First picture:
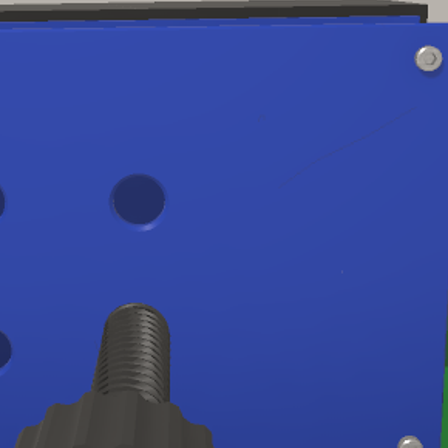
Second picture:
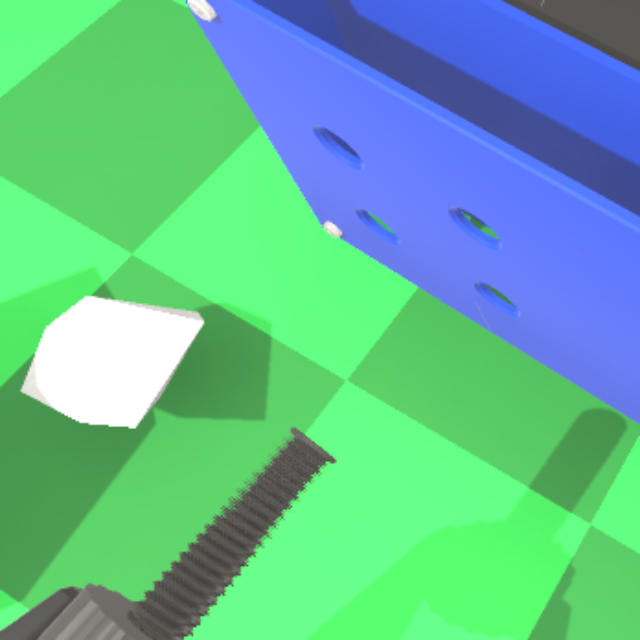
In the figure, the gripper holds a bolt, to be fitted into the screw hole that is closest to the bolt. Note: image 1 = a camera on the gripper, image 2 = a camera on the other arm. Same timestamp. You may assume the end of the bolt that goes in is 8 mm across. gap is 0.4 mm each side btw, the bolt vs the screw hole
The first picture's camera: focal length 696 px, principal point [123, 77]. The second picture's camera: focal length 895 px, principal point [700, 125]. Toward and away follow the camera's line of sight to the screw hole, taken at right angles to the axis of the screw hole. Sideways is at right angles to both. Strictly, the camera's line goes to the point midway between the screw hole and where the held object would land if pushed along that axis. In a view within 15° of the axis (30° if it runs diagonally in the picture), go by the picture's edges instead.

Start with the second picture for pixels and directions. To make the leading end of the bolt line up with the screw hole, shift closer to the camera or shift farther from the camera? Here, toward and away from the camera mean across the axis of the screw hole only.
Closer
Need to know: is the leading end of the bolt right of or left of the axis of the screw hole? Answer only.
Right
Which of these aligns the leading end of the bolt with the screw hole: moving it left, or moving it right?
Left
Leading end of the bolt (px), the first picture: [136, 332]
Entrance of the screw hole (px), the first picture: [138, 202]
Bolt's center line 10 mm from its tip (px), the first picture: [131, 382]
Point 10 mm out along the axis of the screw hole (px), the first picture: [137, 223]
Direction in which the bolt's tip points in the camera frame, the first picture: [0.07, -0.15, 0.99]
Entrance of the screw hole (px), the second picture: [475, 229]
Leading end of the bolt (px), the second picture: [315, 443]
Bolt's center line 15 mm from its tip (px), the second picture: [227, 545]
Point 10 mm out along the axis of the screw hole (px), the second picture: [432, 280]
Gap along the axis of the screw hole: 36 mm
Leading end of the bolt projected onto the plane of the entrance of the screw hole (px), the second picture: [480, 241]
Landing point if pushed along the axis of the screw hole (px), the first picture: [141, 224]
